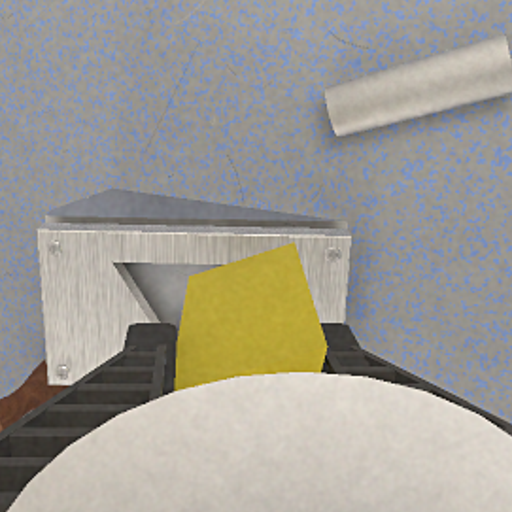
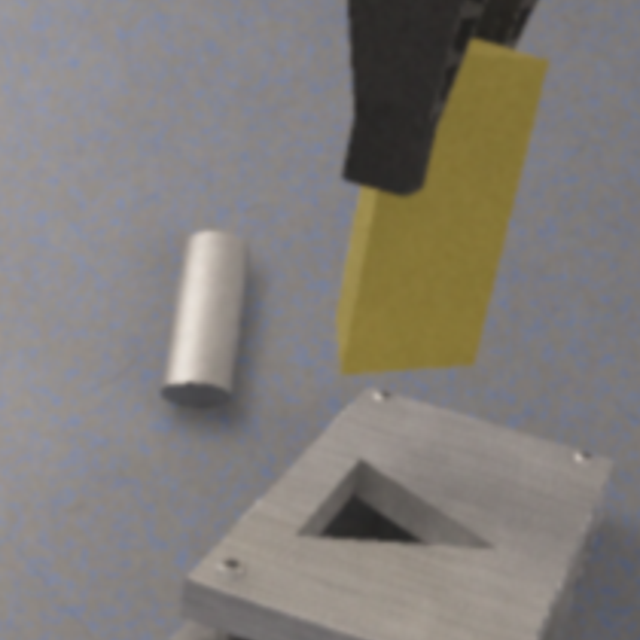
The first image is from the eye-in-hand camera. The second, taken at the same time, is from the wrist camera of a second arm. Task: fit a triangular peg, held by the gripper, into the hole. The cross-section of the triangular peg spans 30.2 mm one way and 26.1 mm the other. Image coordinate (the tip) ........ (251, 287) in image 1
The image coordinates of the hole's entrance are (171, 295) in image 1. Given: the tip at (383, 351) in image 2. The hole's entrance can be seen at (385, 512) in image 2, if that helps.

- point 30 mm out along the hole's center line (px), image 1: (160, 342)
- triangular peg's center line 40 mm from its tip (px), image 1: (257, 364)
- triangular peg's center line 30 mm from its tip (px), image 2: (417, 194)
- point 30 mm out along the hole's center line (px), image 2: (420, 357)
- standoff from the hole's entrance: 20 mm
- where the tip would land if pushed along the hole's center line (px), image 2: (363, 446)
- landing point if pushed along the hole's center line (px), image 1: (249, 261)

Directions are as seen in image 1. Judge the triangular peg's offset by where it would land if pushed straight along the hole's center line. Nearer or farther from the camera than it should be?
nearer

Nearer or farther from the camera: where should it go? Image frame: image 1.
farther

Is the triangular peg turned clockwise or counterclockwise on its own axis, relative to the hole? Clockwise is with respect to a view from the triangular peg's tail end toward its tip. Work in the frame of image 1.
counterclockwise

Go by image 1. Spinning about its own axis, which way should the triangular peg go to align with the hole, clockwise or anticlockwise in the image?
It should go clockwise.

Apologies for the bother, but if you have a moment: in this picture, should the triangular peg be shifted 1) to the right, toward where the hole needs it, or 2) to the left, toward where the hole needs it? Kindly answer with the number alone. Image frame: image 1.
2

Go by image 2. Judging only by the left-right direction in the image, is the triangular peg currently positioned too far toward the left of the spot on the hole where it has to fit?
Yes

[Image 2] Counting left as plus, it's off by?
7 mm

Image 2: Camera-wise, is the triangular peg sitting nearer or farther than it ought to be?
farther

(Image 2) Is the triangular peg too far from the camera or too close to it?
Too far from the camera, by 26 mm.
